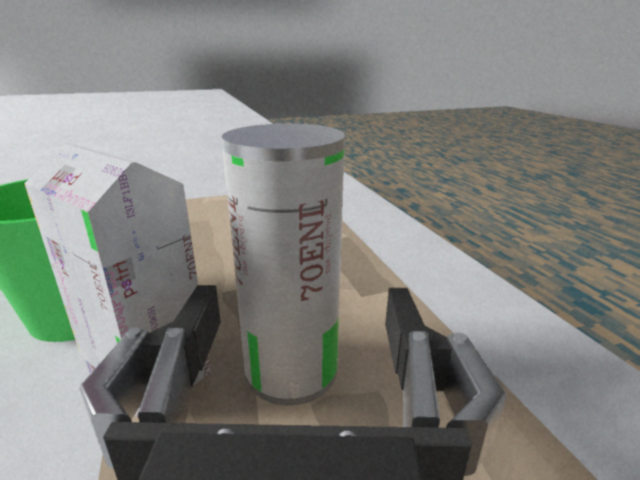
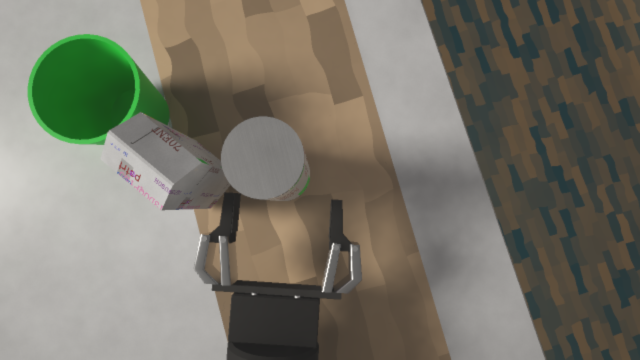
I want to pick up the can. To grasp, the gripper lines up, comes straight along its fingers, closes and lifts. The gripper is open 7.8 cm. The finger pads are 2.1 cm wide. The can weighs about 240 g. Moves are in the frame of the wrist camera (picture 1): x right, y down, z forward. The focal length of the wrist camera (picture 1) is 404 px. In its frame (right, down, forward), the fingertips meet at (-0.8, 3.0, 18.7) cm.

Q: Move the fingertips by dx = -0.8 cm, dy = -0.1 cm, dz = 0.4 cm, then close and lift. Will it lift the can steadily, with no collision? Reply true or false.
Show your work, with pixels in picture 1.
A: Open fingertips: (203, 299) and (367, 301)
Their height above the table: 6.0 cm
Way in: clear.
The fingers overlap it by 0.9 cm from their tips.
They meet a corner or a slope.
That's too steep for friction to hold.
Answer: false
